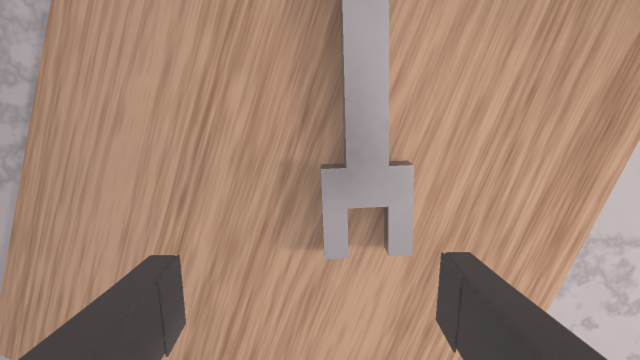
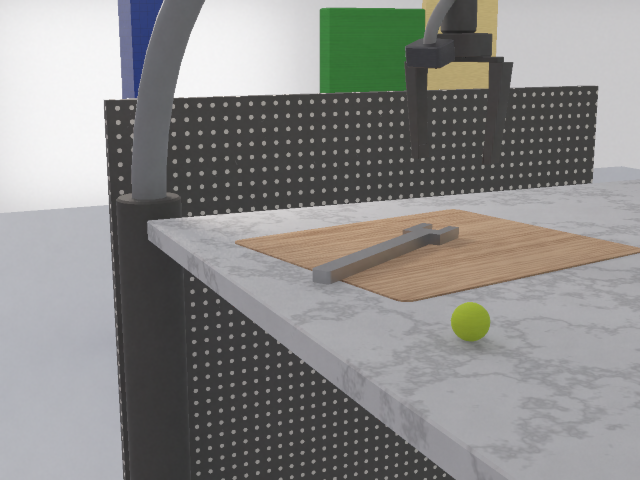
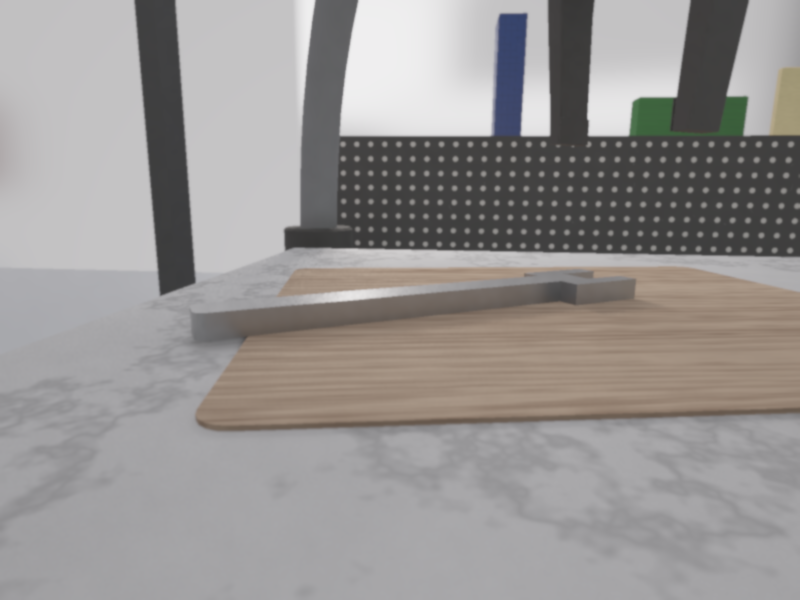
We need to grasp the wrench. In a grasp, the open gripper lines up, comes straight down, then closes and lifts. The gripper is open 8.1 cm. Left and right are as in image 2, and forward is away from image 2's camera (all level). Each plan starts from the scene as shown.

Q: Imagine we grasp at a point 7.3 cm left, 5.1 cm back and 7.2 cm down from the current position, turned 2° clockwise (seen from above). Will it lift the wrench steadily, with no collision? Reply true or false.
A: false

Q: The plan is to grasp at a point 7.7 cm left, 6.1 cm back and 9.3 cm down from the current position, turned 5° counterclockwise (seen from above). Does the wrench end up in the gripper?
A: Yes.

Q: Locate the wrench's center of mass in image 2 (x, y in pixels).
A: [392, 248]

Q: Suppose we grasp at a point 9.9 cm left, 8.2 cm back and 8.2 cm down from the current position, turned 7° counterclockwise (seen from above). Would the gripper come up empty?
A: Yes.

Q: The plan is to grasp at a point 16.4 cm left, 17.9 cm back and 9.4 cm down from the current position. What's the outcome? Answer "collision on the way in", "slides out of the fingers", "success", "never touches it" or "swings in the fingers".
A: swings in the fingers

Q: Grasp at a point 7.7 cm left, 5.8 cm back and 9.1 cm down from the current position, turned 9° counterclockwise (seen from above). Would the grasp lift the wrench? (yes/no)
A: yes
